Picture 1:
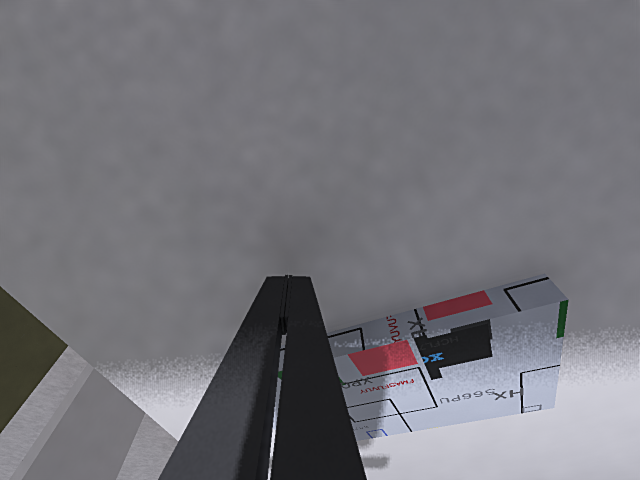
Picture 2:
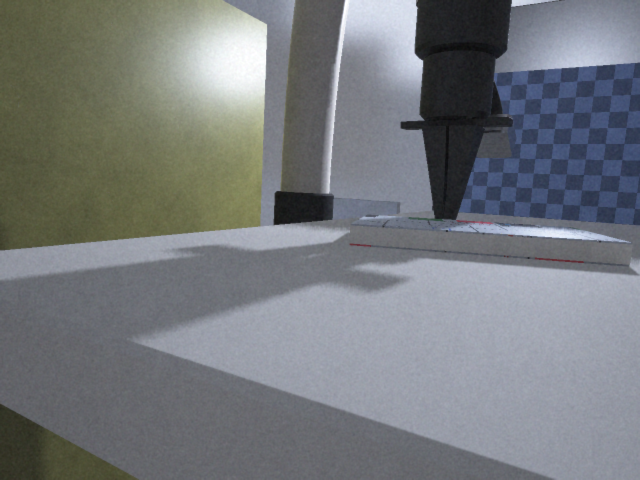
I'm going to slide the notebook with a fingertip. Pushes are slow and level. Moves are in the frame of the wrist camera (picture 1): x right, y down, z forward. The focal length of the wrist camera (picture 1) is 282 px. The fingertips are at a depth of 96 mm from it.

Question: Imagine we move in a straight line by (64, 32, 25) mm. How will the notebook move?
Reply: It slides, and turns clockwise by about 20° (seen from above).
